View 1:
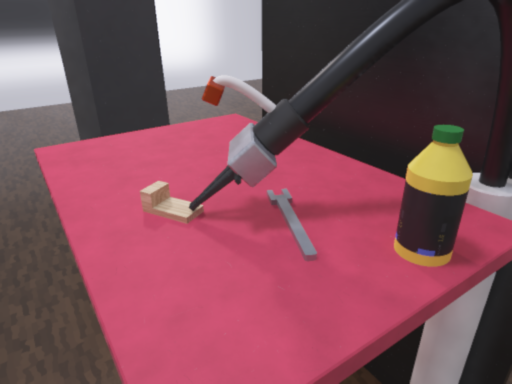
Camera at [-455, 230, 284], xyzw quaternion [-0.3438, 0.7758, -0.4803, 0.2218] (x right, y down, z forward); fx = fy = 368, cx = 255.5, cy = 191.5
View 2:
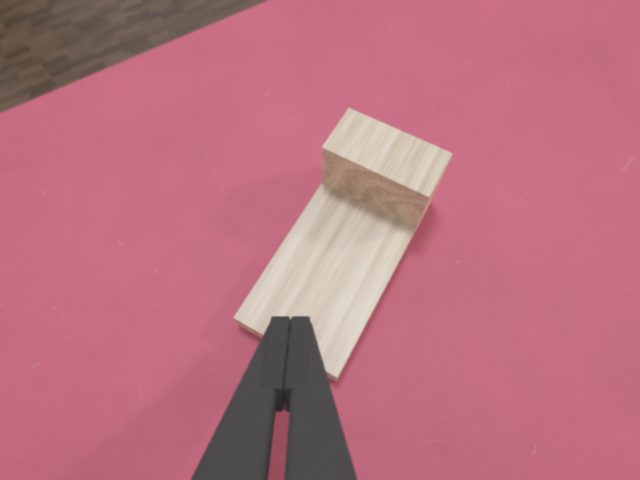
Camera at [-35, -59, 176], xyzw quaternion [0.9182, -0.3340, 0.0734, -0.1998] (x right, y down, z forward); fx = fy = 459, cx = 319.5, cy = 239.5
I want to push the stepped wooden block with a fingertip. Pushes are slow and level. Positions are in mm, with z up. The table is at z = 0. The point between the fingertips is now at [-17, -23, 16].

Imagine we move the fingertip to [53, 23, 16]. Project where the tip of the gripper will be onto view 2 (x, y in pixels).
[353, 140]

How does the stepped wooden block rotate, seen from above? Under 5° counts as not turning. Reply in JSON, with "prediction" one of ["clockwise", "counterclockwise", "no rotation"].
{"prediction": "clockwise"}
